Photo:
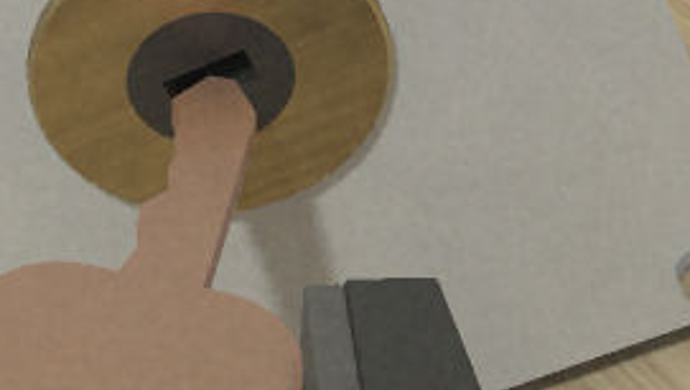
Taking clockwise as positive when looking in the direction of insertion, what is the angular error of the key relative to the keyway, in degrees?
26°

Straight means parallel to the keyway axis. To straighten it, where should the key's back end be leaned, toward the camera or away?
It should be leaned toward the camera.

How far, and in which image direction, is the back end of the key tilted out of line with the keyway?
17° to the left

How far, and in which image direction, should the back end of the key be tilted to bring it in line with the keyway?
17° to the right

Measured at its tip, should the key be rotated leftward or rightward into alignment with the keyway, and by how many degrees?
Leftward, 17°

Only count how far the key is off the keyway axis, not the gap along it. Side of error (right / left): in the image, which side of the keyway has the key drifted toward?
Right
